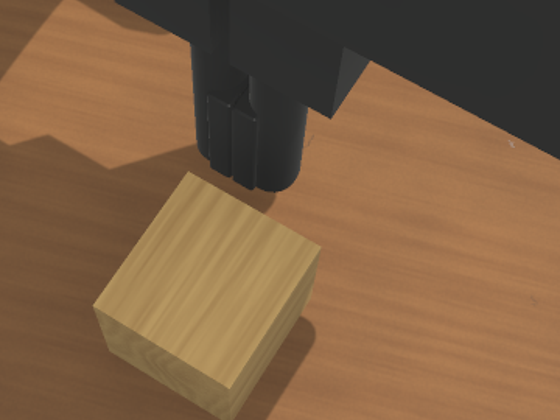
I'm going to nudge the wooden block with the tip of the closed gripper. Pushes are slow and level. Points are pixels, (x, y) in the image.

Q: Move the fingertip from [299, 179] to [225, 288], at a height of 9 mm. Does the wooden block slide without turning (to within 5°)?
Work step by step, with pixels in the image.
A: In the image, it goes mostly down.
The center of mass is at [209, 301]. Projected to the push's height, it's at [210, 312].
The push's line passes through the center of mass.
Pushing down, through the center of mass, slides it with almost no turn.
Answer: Yes
